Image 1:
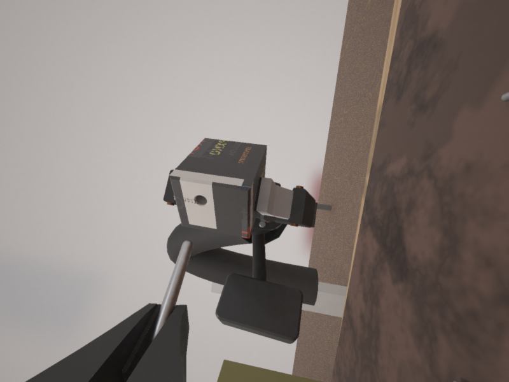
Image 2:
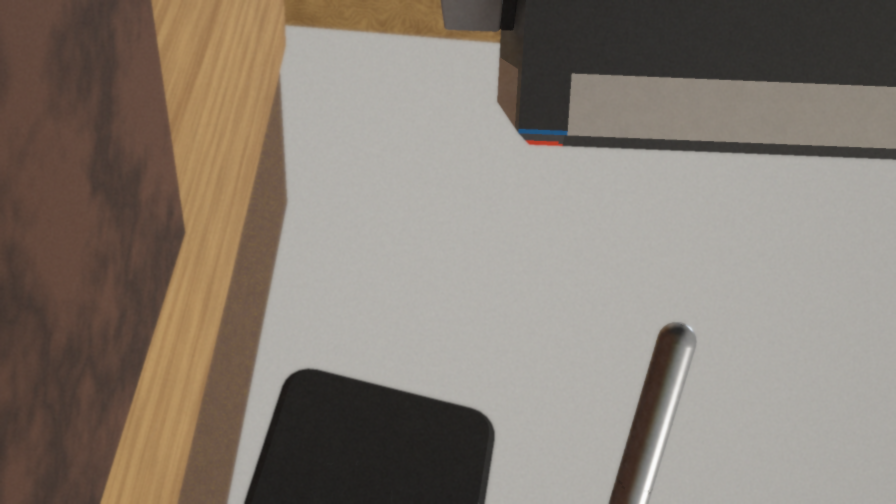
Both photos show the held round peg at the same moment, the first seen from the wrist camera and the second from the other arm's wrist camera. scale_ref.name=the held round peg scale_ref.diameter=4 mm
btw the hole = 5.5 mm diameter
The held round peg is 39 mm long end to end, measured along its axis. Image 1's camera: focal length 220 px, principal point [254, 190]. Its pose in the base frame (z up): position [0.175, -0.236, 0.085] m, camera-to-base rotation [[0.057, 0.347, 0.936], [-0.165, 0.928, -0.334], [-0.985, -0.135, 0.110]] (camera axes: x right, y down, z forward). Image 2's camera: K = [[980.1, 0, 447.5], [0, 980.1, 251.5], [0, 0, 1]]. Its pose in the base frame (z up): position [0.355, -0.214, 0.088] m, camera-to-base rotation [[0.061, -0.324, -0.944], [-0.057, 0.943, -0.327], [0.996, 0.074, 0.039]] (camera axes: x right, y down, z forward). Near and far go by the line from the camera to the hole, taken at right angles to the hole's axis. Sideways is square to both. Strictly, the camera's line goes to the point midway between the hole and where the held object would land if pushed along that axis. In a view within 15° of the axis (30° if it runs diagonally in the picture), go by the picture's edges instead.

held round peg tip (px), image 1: [189, 241]
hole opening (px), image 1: [200, 200]
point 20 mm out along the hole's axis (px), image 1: [179, 234]
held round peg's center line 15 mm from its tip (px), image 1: [177, 277]
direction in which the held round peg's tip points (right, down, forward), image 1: [0.02, -0.61, 0.79]
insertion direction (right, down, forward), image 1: [0.21, -0.59, 0.78]
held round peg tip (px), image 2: [682, 323]
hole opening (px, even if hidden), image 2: [721, 129]
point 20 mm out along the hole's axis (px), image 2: [701, 318]
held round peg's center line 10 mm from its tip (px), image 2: [655, 412]
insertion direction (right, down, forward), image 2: [0.04, -0.97, -0.23]
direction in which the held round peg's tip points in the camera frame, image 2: [0.23, -0.95, -0.22]
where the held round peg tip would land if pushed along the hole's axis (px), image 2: [701, 132]
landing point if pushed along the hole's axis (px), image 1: [208, 208]

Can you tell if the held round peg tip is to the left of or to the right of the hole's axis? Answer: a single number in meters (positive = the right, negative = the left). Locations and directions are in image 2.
-0.002

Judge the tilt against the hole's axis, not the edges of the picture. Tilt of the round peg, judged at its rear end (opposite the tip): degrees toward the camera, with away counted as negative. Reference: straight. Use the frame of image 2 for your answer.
3°

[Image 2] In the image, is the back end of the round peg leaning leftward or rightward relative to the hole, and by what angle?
Leftward, 10°

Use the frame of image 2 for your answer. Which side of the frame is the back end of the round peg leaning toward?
Left

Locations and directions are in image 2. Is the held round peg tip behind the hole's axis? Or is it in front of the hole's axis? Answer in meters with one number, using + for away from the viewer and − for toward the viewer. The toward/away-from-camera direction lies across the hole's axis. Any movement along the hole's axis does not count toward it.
-0.004

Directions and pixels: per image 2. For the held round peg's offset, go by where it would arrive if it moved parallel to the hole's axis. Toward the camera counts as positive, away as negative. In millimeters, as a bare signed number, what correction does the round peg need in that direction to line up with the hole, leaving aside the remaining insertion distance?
-4

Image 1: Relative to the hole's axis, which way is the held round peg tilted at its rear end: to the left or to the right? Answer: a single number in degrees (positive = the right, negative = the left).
10

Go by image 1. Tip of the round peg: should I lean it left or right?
Right.

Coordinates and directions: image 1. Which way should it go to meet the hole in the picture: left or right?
Left

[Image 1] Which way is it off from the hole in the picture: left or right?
Right
